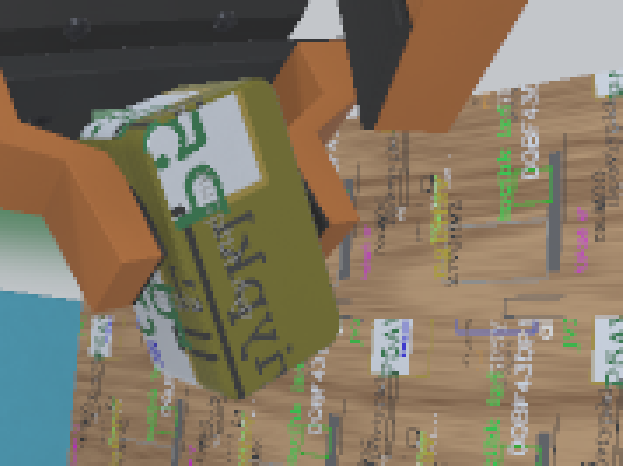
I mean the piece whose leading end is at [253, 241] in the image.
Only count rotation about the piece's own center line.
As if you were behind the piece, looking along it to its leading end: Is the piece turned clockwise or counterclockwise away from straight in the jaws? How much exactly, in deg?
clockwise, 15°
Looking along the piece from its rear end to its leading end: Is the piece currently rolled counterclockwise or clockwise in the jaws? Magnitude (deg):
clockwise, 15°
